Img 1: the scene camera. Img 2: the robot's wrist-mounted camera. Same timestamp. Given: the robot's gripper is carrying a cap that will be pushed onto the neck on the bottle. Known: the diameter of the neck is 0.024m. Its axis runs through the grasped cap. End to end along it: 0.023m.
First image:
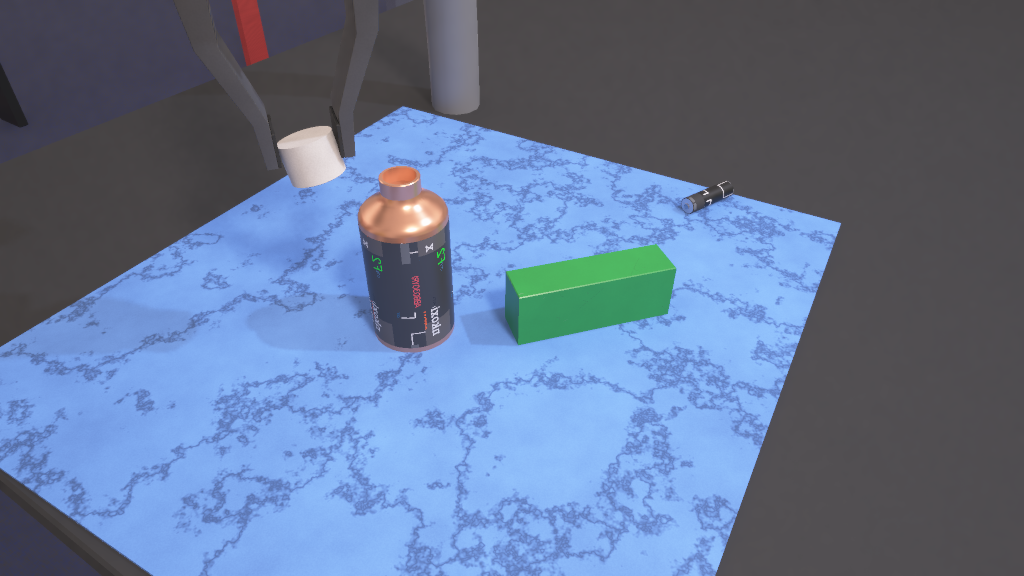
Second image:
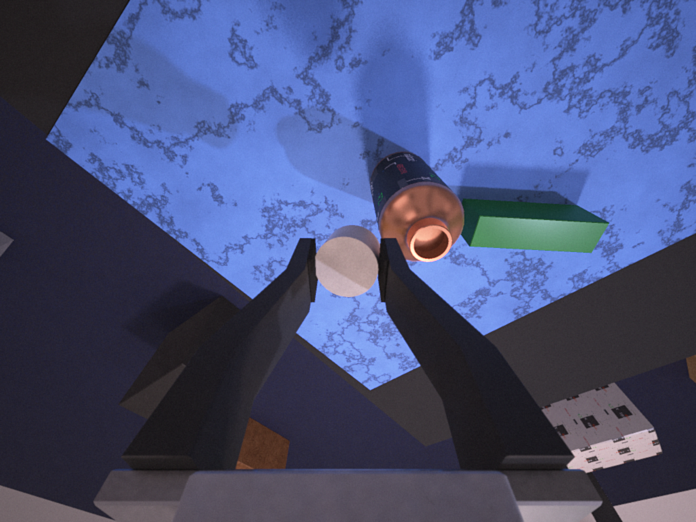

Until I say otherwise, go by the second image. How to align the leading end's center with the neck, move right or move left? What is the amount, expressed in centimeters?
4.20 cm right
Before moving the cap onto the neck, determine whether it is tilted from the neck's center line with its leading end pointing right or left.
Right
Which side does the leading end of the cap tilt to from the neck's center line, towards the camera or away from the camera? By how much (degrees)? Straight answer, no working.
14 degrees away
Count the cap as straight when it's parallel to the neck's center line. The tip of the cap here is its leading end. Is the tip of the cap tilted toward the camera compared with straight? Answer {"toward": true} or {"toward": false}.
{"toward": false}
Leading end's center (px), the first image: (319, 175)
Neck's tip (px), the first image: (399, 175)
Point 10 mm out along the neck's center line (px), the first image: (397, 160)
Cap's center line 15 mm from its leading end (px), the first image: (309, 150)
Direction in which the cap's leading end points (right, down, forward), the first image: [0.22, 0.83, 0.52]
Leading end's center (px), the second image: (353, 252)
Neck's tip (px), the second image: (431, 244)
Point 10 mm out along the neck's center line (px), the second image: (435, 253)
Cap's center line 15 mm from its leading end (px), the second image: (348, 262)
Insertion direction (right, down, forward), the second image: [0.00, -0.53, 0.85]
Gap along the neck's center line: 0.84 cm
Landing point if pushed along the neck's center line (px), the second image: (353, 244)
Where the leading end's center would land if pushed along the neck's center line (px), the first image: (321, 189)
